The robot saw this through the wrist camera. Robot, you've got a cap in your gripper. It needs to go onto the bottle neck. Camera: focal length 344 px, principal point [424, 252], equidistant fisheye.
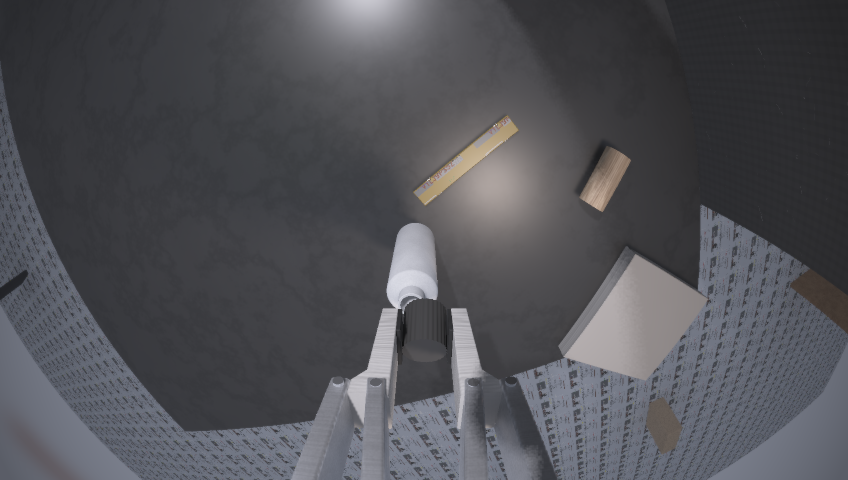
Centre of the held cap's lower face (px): [425, 311]
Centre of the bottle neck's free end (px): [411, 305]
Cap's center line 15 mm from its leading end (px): [424, 333]
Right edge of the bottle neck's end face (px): [425, 305]
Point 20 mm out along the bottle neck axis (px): [410, 325]
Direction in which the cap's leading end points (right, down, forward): [0.02, -0.68, 0.73]
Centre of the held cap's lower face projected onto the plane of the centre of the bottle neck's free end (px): [425, 299]

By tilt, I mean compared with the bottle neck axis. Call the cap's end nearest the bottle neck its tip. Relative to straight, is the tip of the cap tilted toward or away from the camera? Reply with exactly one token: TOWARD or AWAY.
TOWARD

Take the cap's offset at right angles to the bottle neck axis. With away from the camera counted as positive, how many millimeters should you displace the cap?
4 mm

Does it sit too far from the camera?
No.
